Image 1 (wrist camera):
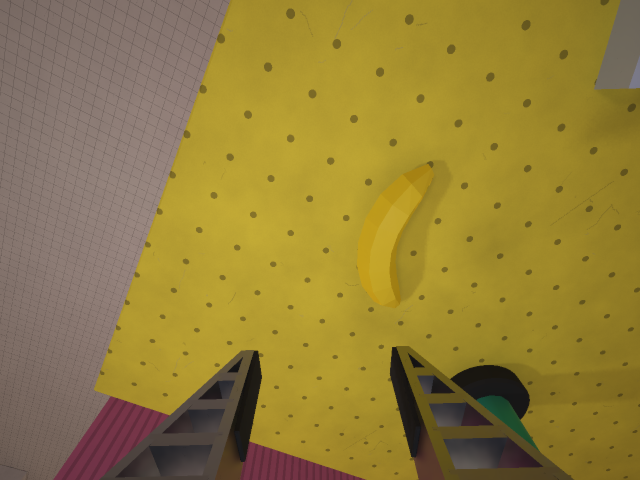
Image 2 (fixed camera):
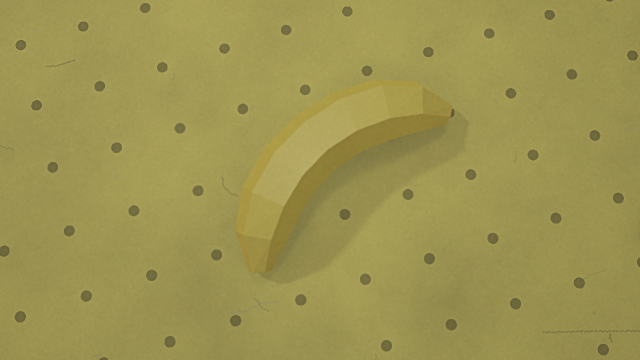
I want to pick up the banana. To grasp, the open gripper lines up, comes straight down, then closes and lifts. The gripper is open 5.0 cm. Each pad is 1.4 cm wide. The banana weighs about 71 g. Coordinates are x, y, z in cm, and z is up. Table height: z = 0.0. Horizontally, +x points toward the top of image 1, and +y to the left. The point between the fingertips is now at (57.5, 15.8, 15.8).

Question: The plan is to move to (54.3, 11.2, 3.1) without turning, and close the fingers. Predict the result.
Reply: The fingers miss it, and close on air.

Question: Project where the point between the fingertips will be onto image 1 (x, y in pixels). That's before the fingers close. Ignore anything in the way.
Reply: (378, 267)

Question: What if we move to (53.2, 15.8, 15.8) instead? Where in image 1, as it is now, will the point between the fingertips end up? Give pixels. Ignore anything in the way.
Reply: (324, 433)

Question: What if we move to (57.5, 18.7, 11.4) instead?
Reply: (266, 295)

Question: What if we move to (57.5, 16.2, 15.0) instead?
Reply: (315, 346)
